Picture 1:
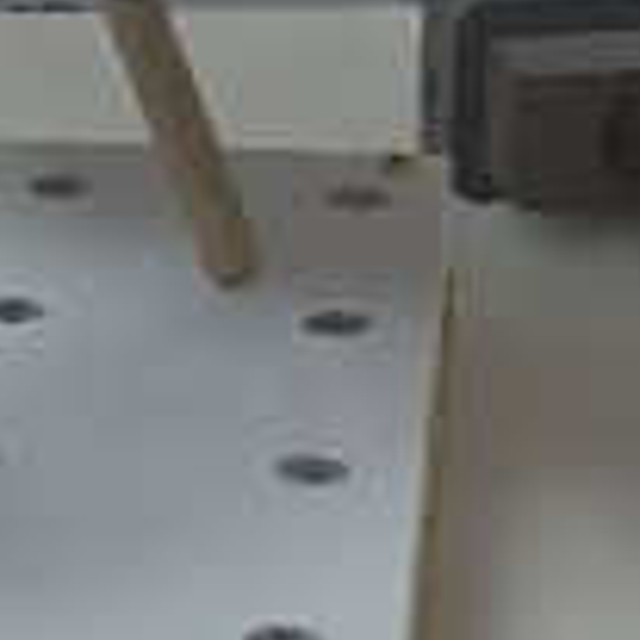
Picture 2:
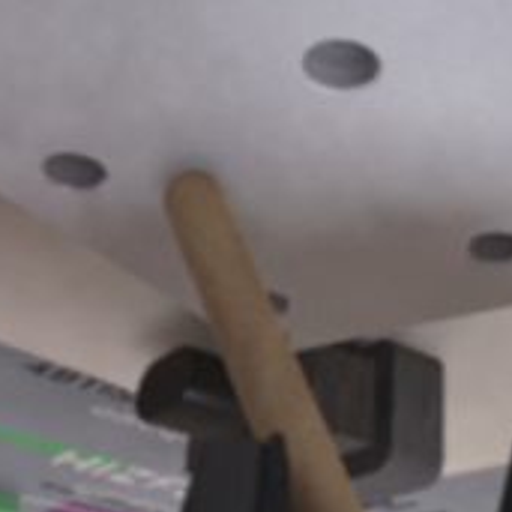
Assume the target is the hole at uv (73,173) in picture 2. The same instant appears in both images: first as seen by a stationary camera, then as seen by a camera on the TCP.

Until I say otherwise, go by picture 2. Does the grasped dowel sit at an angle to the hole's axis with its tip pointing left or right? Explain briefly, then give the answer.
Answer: Tip at (184, 179)
30 mm back along its center line: (283, 416)
If it were straight, that would be at (149, 446)
The difference has a component of 123.3 px right
At about 10.62 px/mm, that's 123.3 / 10.62 = 11.6 mm
Its rear end leans asin(11.6 / 30) = 23° that way, so its tip points left
Answer: Left

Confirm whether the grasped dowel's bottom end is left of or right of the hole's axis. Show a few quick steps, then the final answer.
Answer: Tip at (184, 179), hole at (73, 173)
Gap along the axis ≈ 0.5 mm
Pushed straight in, it lands at (185, 175)
Its miss has a component of 110.2 px right
Scale that way ≈ 9.25 px/mm
Offset = 110.2 / 9.25 = 11.9 mm
Answer: Right

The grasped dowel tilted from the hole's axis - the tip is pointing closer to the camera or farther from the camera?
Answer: Farther

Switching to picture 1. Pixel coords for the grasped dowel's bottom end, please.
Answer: (243, 287)

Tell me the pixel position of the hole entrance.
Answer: (336, 321)

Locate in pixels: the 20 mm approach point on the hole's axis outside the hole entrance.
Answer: (340, 138)

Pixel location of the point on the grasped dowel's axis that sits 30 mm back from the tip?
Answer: (138, 19)

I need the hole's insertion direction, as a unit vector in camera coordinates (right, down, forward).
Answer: [-0.02, 0.91, 0.42]

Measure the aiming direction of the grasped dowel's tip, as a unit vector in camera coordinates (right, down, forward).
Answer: [0.36, 0.91, 0.21]

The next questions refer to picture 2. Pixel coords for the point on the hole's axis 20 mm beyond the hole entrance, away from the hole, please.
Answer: (41, 340)

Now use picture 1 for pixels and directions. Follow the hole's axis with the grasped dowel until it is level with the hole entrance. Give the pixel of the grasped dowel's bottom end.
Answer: (243, 292)
